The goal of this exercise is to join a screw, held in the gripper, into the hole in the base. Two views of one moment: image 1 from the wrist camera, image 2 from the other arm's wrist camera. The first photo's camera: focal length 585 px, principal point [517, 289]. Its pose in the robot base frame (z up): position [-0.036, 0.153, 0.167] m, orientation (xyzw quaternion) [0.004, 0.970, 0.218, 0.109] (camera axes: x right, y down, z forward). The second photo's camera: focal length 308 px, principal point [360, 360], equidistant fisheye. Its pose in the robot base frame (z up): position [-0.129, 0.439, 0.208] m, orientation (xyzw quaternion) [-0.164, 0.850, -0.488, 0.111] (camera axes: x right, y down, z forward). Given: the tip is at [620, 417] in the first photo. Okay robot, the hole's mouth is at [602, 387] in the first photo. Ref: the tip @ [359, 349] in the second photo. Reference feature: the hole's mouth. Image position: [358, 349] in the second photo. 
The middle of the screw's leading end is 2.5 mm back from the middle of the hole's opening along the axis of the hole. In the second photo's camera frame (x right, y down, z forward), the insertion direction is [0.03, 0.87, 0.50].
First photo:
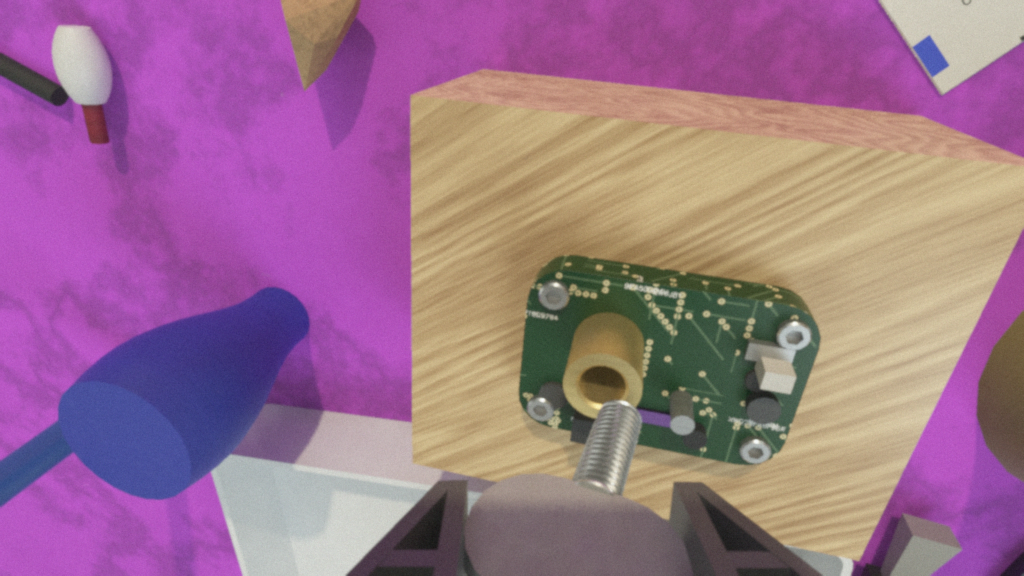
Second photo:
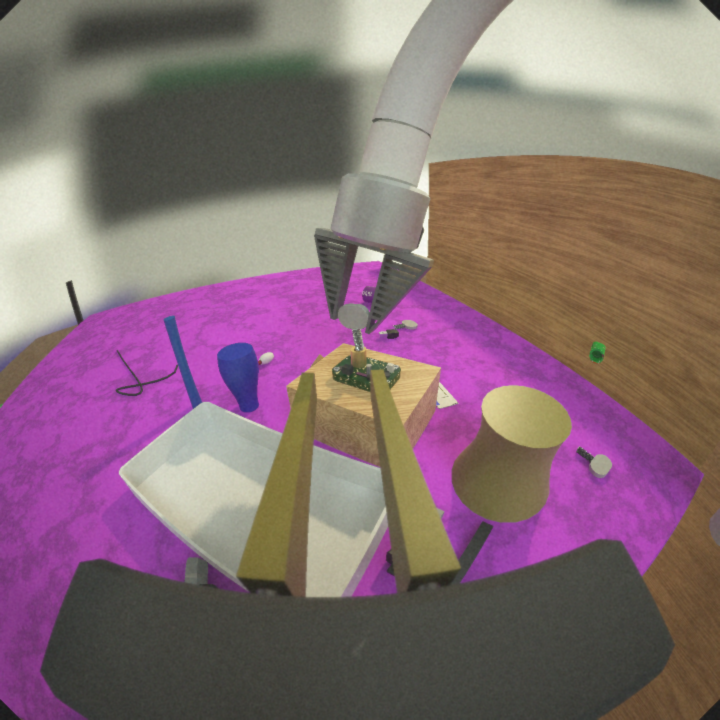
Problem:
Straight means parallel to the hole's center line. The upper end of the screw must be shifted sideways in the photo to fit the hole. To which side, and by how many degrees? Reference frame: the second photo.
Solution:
Right, 8°
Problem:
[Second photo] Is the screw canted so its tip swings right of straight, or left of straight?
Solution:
Right
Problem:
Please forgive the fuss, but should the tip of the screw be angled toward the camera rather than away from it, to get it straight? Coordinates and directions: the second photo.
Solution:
No
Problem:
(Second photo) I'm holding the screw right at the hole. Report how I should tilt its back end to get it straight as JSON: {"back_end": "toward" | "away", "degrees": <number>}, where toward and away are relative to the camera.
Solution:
{"back_end": "toward", "degrees": 3}
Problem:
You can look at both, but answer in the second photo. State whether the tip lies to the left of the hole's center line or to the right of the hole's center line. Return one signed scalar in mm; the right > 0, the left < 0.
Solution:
1.4
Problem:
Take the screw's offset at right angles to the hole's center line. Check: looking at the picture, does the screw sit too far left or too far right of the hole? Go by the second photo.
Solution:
Too far right
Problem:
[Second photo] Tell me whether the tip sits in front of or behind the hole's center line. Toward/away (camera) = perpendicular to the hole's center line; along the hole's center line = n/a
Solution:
In front
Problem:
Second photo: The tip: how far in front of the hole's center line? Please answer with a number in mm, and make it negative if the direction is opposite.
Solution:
5.4
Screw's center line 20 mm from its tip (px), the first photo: [593, 497]
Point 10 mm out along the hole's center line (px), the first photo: [597, 422]
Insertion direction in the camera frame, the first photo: [0.21, -0.42, 0.88]
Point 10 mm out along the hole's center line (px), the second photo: [357, 339]
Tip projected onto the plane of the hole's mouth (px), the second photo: [359, 351]
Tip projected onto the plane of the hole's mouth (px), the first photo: [620, 408]
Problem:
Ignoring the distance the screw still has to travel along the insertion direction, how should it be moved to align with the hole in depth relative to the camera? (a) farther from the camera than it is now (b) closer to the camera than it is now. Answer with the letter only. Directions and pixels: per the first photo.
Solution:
b
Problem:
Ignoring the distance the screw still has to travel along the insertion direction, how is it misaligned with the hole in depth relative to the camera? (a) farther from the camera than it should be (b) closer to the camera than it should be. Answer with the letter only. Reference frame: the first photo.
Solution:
a
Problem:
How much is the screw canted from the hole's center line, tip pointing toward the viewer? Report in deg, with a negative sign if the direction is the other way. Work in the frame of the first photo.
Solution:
1
